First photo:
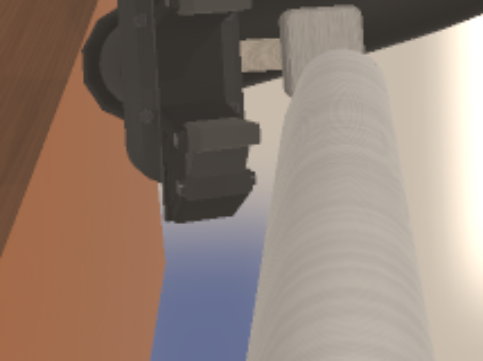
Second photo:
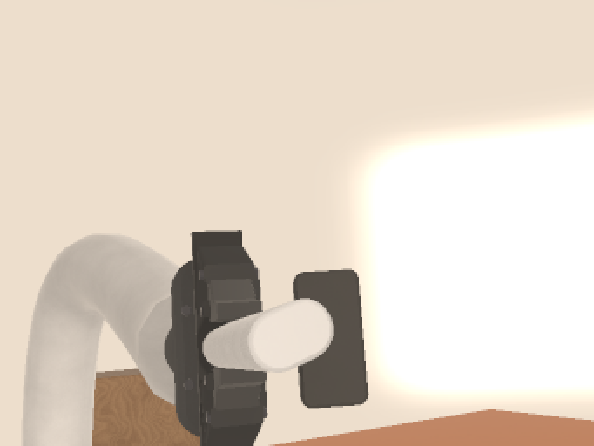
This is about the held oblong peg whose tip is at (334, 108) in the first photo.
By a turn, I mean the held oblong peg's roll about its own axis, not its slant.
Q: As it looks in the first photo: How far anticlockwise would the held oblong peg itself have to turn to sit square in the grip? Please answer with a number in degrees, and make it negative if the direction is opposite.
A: 21
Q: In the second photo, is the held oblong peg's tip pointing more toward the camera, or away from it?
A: toward
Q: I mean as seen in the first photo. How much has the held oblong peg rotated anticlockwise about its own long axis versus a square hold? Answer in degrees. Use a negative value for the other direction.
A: -21
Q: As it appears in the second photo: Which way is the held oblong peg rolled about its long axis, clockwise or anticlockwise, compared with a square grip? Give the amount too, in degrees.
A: anticlockwise, 21°
